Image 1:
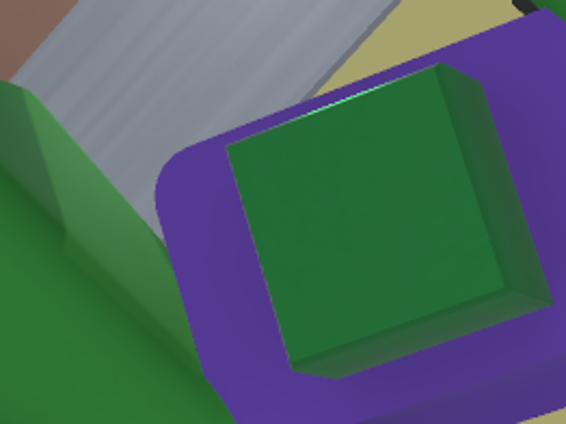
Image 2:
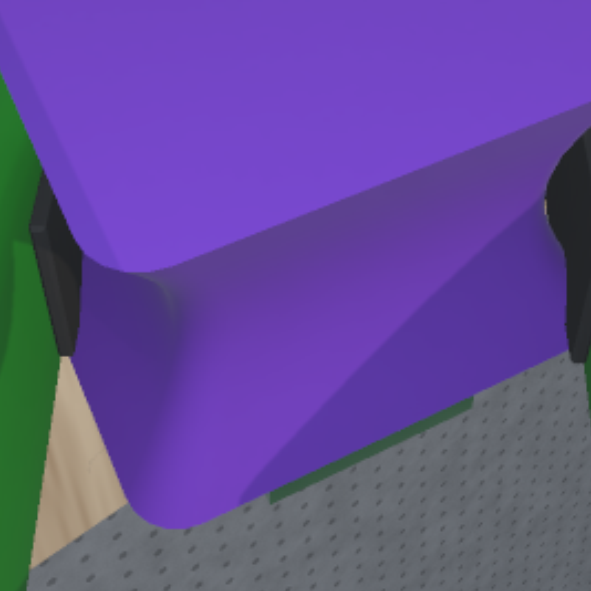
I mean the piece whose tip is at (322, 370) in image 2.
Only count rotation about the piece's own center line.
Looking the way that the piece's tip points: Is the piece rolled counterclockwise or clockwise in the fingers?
Counterclockwise
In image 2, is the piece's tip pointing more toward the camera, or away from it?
Away
